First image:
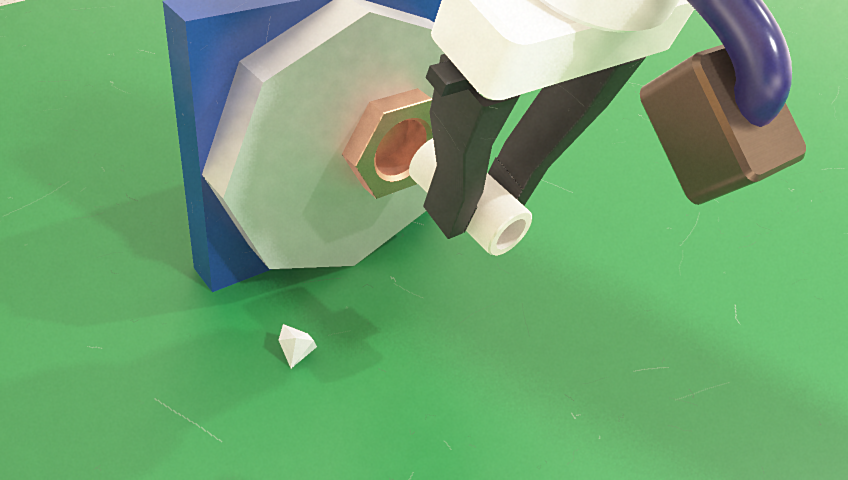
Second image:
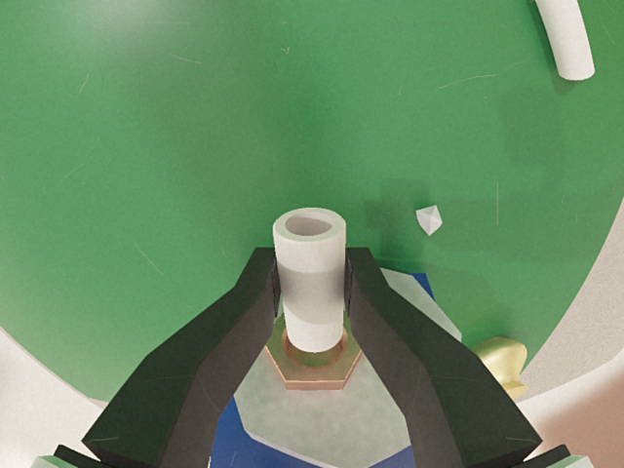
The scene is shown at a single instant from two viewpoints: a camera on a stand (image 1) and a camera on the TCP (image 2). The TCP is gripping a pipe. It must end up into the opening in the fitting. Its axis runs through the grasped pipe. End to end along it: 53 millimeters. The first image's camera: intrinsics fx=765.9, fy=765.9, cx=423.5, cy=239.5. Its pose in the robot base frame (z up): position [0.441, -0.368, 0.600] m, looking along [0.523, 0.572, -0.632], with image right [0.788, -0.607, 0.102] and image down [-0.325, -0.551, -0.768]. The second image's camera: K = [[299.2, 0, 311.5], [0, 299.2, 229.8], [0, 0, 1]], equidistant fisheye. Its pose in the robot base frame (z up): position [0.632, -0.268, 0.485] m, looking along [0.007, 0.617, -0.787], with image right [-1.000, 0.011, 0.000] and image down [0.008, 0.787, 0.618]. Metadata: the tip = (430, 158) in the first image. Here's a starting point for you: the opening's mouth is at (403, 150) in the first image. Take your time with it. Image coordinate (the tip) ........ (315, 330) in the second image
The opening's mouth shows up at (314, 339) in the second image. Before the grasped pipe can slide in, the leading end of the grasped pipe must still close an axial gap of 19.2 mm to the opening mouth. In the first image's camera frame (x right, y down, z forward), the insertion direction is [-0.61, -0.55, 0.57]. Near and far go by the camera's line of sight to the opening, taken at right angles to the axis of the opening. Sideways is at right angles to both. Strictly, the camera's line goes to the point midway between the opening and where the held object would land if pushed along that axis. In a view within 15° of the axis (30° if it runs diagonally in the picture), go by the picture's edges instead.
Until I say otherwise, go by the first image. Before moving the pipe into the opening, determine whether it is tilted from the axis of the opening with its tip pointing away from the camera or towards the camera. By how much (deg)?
towards, 6 deg
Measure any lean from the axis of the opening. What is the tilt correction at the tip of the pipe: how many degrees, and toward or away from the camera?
6° away from the camera
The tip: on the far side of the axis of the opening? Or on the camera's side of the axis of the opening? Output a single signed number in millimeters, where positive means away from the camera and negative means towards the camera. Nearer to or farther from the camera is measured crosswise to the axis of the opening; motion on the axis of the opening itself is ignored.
-5
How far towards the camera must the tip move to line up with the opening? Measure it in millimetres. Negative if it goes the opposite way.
-5
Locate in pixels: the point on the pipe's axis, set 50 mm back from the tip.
(505, 229)
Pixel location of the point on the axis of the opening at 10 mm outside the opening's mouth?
(416, 160)
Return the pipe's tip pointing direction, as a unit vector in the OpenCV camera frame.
[-0.61, -0.63, 0.47]
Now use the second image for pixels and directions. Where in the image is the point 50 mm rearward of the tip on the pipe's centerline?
(309, 231)
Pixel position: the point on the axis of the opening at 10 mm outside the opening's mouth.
(314, 328)
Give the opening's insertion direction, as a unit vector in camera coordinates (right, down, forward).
[0.01, 0.79, 0.62]
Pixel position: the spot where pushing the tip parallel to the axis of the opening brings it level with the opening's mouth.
(315, 351)
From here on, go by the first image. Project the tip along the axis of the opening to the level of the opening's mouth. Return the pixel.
(404, 137)
